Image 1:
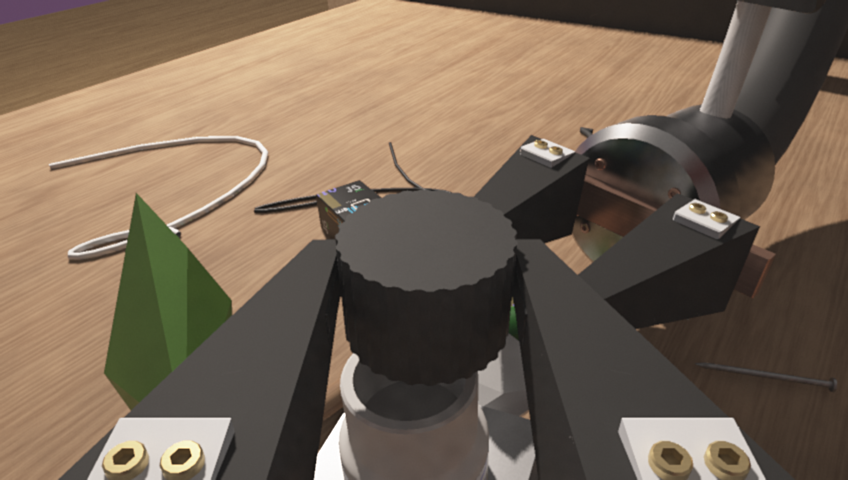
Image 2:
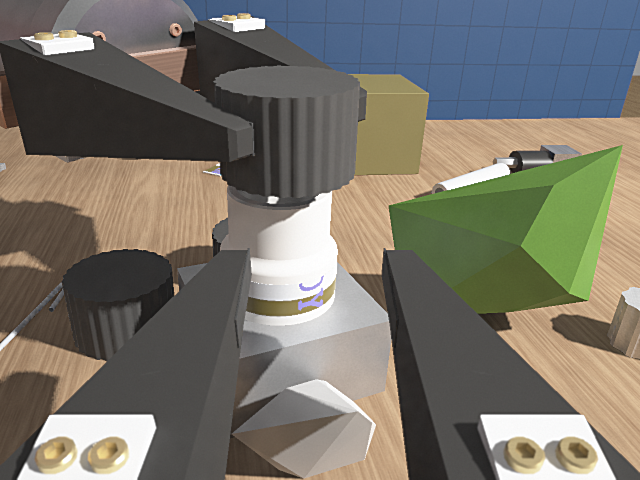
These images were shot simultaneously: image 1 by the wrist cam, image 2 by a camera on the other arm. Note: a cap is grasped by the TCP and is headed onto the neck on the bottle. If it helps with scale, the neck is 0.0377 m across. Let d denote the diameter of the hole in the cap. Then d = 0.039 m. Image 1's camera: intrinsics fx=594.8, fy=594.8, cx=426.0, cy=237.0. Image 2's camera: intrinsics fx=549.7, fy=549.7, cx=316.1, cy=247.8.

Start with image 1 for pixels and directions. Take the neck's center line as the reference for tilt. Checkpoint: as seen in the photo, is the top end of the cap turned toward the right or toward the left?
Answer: right

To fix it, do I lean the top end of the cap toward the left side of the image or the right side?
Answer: Left side

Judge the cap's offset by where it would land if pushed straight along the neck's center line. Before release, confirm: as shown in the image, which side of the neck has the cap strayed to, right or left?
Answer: Right

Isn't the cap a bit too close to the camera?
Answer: No

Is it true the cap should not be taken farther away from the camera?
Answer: Yes
